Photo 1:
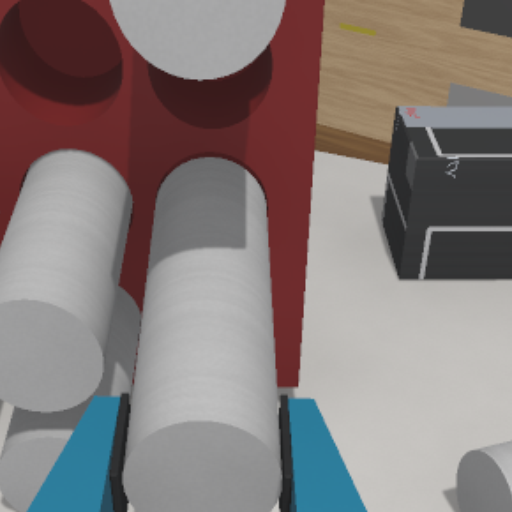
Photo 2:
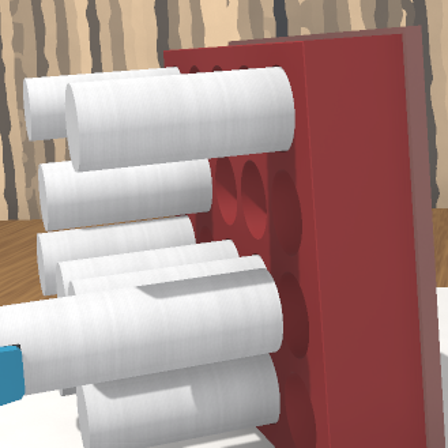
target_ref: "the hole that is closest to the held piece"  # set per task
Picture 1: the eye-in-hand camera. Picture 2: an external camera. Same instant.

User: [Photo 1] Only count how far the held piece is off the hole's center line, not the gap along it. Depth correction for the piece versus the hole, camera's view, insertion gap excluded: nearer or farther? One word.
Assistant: farther

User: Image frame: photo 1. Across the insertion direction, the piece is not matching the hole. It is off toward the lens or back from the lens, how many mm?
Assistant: Toward the lens, 2.9 mm.

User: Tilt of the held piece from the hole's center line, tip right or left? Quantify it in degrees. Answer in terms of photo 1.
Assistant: Left, 0.4°
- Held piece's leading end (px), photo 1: [211, 212]
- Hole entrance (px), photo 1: [211, 207]
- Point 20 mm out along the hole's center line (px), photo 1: [209, 249]
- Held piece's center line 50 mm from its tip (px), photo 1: [207, 335]
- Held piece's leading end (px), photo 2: [268, 309]
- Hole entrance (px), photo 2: [293, 314]
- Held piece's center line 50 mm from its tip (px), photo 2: [105, 335]
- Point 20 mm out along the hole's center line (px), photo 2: [230, 324]
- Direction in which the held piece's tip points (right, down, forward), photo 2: [0.95, -0.09, 0.31]
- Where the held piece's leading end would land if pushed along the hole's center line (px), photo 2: [292, 305]
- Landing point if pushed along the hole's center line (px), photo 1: [212, 196]
